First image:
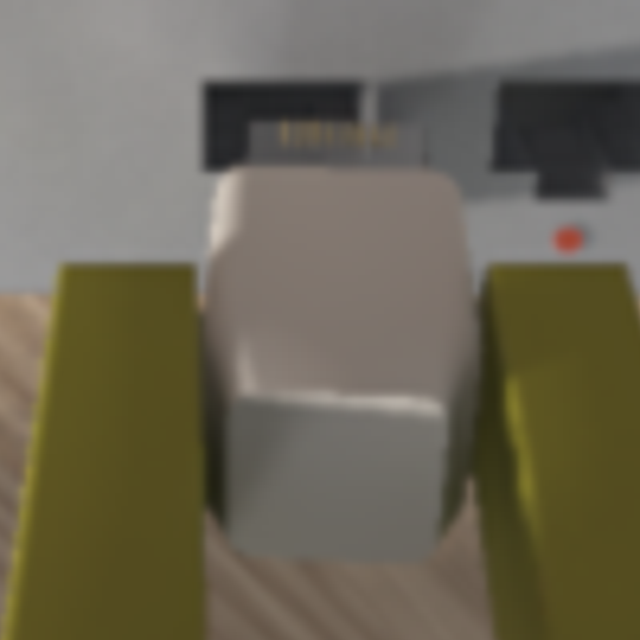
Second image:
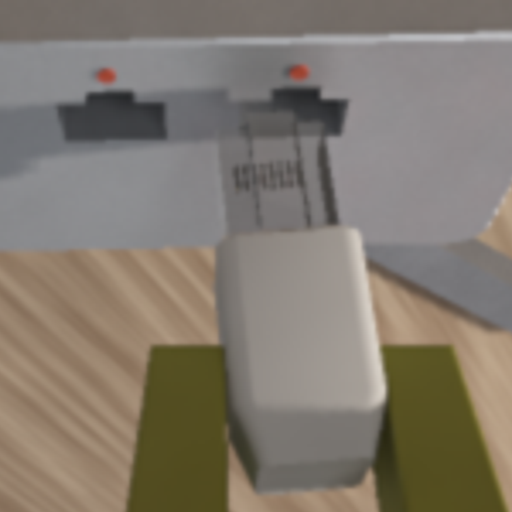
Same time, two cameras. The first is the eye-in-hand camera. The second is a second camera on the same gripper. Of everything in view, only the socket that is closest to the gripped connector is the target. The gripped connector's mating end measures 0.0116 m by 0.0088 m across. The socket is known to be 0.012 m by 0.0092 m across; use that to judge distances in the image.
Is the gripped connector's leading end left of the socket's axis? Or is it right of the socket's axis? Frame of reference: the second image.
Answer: left
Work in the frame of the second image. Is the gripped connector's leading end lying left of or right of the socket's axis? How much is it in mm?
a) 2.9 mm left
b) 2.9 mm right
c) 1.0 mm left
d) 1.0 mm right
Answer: a
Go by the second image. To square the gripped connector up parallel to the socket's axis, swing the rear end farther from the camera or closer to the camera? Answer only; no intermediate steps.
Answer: farther
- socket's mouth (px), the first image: (288,126)
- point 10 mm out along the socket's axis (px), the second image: (296,196)
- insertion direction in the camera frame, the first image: [0.03, -0.48, 0.88]
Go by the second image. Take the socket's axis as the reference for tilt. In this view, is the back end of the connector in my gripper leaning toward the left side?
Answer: No
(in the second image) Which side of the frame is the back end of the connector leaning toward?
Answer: Right
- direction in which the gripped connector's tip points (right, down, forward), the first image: [0.10, -0.51, 0.86]
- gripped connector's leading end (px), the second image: (267,141)
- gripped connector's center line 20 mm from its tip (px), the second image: (288,302)
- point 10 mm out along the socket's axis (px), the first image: (295,181)
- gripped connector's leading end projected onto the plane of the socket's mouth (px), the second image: (266,112)
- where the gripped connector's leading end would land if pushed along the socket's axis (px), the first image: (331,145)
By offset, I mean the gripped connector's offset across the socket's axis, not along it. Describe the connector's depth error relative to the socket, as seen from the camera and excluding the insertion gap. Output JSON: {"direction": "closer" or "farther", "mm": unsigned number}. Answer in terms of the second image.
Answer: {"direction": "closer", "mm": 1.7}
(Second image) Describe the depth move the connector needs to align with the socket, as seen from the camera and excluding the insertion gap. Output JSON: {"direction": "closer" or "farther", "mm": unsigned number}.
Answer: {"direction": "farther", "mm": 1.7}
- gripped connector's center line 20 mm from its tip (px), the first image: (335,303)
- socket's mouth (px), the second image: (292,119)
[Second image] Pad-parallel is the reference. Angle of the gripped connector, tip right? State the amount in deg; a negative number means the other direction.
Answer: -5
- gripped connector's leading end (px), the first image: (335,166)
